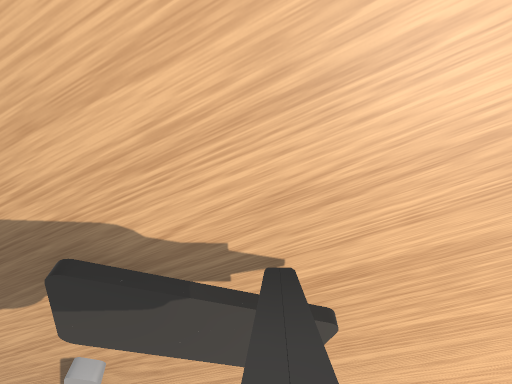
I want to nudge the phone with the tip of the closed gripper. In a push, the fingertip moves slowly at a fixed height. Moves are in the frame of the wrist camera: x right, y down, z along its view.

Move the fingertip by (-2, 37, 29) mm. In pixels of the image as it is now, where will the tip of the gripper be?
(271, 323)

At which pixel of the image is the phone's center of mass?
(196, 326)

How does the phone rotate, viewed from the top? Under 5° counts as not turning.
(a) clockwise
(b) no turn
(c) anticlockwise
a

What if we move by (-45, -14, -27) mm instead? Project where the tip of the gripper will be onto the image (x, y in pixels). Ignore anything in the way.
(154, 253)
